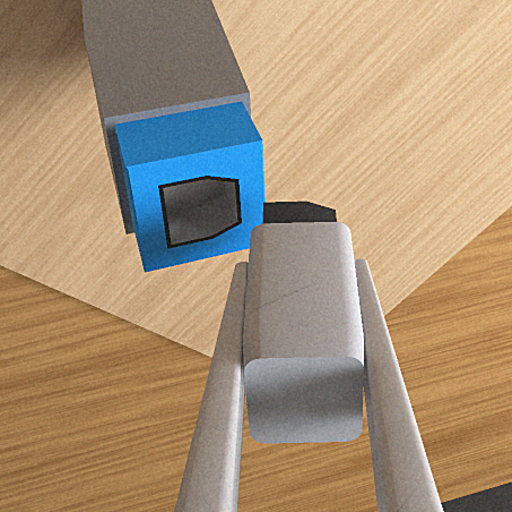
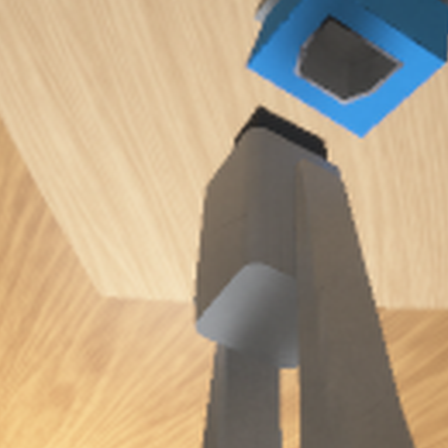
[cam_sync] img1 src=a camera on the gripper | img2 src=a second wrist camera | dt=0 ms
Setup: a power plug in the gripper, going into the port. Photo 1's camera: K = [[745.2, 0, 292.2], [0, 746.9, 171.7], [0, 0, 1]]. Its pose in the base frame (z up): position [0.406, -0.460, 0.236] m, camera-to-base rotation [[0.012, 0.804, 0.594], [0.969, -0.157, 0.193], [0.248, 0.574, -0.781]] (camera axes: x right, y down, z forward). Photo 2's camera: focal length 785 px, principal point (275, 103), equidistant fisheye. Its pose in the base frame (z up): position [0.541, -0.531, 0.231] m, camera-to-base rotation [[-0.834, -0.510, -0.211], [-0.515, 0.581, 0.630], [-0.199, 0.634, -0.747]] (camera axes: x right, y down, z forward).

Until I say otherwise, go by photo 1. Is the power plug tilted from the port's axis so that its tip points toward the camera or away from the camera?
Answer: Away

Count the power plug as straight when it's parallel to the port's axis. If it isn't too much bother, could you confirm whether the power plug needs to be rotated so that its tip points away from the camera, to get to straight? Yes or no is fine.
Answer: No

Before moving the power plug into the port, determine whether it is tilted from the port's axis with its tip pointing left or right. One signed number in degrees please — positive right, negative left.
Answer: 16

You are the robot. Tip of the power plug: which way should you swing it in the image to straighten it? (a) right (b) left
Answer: b

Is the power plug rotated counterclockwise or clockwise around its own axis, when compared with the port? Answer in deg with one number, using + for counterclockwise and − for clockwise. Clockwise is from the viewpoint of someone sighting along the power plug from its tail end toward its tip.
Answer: 0

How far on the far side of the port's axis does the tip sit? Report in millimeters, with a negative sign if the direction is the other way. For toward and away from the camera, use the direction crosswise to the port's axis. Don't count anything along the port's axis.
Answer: 7
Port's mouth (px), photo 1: (202, 209)
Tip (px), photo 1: (300, 231)
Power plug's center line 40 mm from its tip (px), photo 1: (304, 379)
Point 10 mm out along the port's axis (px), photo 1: (213, 240)
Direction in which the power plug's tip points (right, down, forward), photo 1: [-0.01, -0.52, 0.85]
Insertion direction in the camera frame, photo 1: [-0.32, -0.56, 0.77]
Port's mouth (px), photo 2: (342, 65)
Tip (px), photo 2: (272, 148)
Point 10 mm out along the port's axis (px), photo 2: (332, 101)
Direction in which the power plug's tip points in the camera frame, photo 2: [-0.01, -0.52, 0.85]
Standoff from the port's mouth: 11 mm
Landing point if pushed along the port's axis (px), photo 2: (285, 110)
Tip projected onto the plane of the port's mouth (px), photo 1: (284, 199)

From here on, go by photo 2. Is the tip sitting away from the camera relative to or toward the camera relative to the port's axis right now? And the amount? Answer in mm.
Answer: Away, 16 mm
